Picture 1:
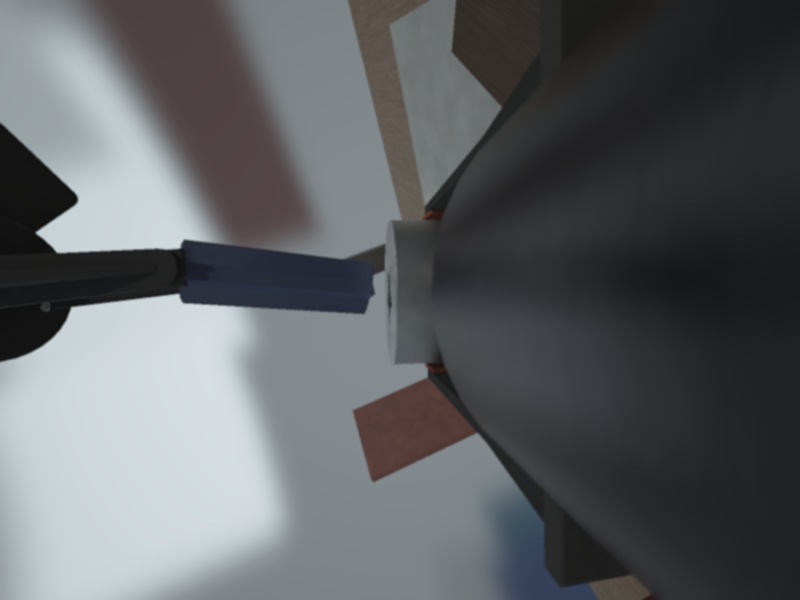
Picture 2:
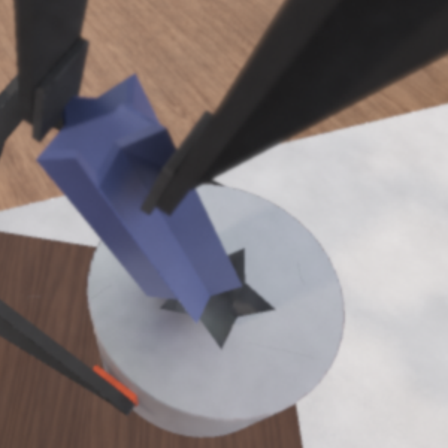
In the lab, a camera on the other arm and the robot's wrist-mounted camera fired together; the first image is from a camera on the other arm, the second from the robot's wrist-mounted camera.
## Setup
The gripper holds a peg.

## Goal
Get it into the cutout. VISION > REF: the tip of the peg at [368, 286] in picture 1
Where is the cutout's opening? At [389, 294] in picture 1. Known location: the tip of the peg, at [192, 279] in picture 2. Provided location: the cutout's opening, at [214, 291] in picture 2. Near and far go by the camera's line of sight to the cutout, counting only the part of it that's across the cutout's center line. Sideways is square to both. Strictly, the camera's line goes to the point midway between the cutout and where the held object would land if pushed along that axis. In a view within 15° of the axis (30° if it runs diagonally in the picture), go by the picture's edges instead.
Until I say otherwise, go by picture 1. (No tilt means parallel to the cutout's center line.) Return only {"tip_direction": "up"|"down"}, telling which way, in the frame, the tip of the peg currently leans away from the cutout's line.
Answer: {"tip_direction": "down"}
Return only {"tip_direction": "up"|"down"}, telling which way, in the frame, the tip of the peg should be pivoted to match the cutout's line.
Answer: {"tip_direction": "up"}
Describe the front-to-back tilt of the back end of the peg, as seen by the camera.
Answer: Leaning toward the camera
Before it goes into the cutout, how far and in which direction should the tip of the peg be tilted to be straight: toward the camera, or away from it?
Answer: 17° toward the camera
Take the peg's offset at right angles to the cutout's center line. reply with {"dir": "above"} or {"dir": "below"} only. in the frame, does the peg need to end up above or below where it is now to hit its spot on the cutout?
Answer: {"dir": "below"}
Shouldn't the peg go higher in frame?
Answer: No
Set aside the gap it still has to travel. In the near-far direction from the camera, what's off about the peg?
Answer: It's too near the camera.
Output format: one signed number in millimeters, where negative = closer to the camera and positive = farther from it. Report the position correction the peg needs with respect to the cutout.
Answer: 7
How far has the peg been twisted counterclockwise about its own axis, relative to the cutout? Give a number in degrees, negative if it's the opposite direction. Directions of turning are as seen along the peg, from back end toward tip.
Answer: 1
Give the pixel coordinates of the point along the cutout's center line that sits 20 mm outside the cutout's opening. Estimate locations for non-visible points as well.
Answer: [352, 294]
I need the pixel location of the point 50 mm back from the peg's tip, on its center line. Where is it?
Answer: [265, 277]
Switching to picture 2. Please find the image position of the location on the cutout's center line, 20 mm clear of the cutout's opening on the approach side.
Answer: [223, 271]
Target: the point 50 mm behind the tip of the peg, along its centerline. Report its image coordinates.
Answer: [143, 200]
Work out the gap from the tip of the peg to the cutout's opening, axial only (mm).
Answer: 11 mm
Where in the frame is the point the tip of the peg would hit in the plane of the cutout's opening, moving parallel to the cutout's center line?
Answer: [189, 289]
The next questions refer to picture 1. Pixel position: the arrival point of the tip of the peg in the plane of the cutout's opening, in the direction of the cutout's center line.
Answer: [390, 286]
